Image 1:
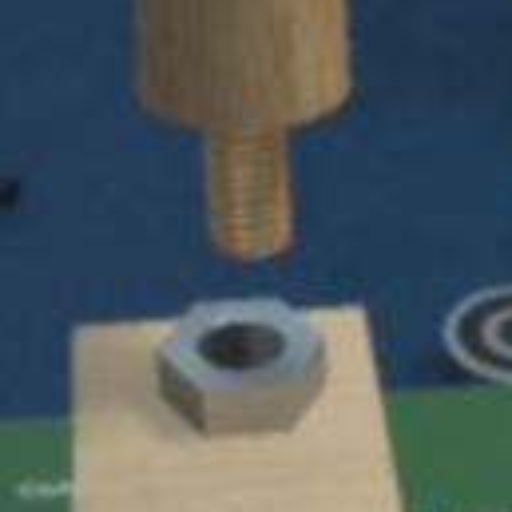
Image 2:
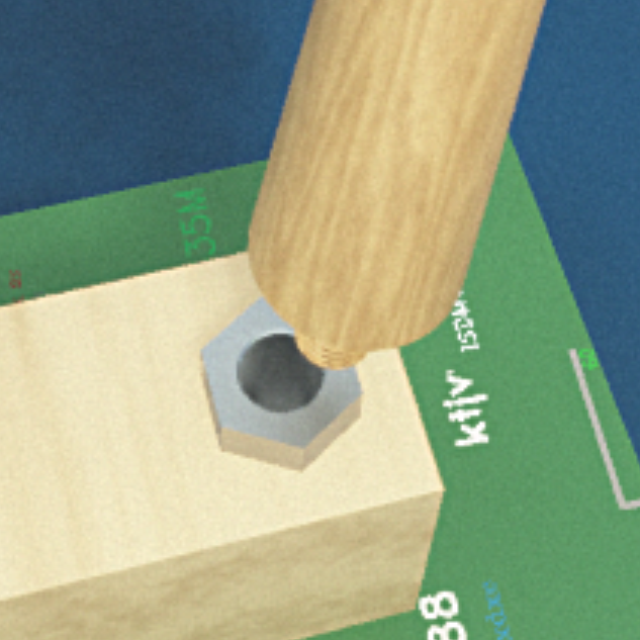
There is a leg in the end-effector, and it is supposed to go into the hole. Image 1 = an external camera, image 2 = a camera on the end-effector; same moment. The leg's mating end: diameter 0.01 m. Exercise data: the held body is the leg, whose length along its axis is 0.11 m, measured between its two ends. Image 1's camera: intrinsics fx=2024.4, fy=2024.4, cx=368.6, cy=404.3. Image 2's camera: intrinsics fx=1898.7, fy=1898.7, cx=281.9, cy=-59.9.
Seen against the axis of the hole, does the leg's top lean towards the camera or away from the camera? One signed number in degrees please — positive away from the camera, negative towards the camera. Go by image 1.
4.9
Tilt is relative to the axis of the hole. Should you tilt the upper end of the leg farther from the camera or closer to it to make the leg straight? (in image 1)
closer
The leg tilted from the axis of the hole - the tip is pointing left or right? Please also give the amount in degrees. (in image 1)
left, 0.5°
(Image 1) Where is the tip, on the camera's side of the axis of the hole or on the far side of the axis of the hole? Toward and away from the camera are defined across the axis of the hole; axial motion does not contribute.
far side
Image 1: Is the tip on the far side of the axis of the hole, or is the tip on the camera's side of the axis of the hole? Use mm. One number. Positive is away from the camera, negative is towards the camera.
6
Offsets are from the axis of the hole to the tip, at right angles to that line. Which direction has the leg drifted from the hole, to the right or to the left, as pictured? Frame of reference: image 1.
It has drifted to the right.
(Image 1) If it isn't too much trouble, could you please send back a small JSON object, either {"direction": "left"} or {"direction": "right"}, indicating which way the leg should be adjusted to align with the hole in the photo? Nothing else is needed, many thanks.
{"direction": "left"}
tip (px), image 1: (249, 240)
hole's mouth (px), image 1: (240, 343)
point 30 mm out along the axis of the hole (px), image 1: (228, 131)
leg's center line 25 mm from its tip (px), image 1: (241, 49)
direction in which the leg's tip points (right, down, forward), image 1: [0.01, 0.84, 0.54]
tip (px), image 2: (333, 333)
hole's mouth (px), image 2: (281, 370)
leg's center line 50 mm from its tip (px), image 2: (399, 105)
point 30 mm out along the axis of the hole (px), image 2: (288, 255)
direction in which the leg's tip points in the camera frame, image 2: [-0.11, 0.62, 0.78]
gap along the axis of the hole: 11 mm
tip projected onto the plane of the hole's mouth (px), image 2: (329, 375)
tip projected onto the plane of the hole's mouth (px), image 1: (253, 316)
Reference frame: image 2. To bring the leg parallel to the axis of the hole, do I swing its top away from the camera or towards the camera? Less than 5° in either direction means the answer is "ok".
ok
